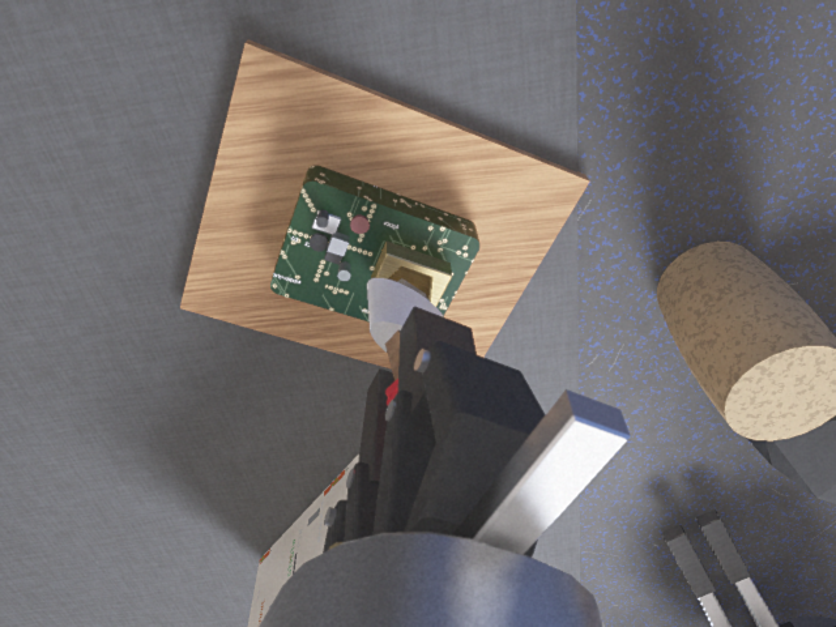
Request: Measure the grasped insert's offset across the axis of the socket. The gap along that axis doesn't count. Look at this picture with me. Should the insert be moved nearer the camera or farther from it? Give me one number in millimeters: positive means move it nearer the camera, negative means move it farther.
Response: +4 mm

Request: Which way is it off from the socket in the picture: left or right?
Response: Left

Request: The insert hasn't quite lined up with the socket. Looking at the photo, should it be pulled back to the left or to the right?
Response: It should be pulled back to the right.

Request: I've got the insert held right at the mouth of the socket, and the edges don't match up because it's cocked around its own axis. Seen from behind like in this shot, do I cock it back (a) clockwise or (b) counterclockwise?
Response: b

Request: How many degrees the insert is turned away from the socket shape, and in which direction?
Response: 18° clockwise

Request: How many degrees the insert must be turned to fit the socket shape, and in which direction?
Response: 18° counterclockwise
